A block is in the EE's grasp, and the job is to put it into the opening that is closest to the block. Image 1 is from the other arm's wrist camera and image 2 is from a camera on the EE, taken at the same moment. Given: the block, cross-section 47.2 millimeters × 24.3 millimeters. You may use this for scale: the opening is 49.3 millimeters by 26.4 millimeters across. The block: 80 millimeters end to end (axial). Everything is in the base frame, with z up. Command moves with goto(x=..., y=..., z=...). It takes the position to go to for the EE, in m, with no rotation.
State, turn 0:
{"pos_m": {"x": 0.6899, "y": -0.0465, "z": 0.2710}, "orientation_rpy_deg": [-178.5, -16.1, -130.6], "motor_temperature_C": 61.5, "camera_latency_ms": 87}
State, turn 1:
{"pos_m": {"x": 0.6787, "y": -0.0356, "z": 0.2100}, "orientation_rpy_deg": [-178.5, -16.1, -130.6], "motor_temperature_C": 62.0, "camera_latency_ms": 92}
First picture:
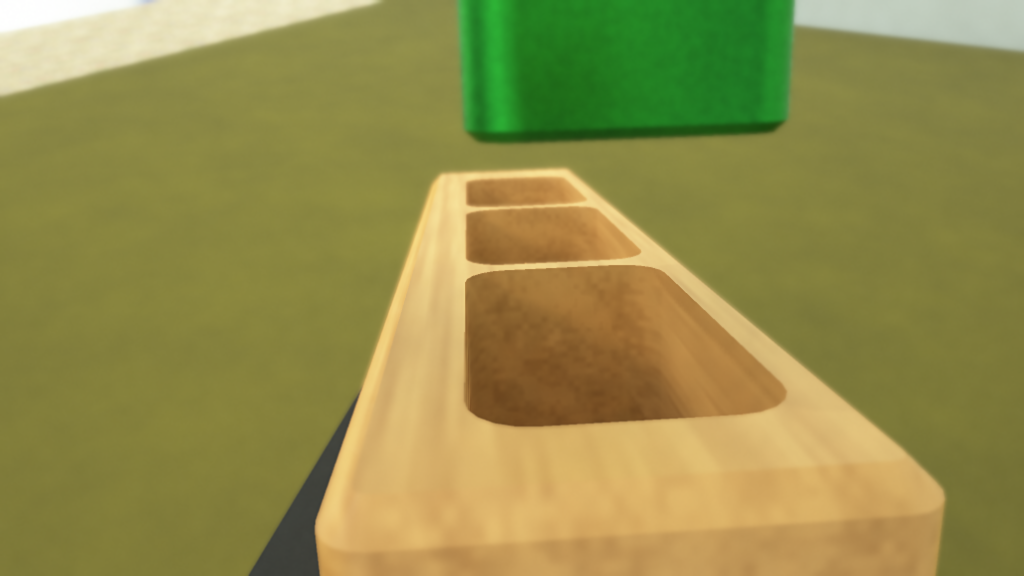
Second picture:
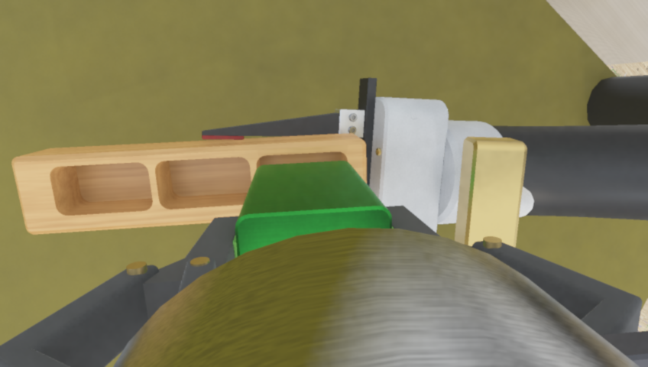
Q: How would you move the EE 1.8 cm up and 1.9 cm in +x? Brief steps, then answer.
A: Now at {"x": 0.6787, "y": -0.0356, "z": 0.2100}
Move by {"x": 0.0190, "y": 0.0000, "z": 0.0180}
x: 0.6787 + 0.0190 = 0.6977
y: -0.0356 + 0.0000 = -0.0356
z: 0.2100 + 0.0180 = 0.2280
Final answer: goto(x=0.6977, y=-0.0356, z=0.2280)

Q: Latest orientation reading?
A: [-178.5, -16.1, -130.6]
